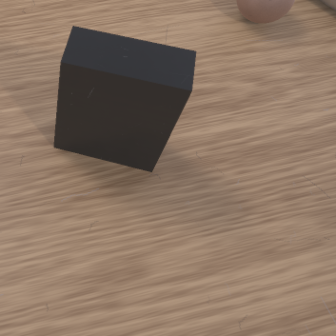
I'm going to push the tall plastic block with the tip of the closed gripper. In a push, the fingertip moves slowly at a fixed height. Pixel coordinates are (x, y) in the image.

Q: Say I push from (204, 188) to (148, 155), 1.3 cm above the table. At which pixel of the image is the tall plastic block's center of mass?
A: (115, 105)

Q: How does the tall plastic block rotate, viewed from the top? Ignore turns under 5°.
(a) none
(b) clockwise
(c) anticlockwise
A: a
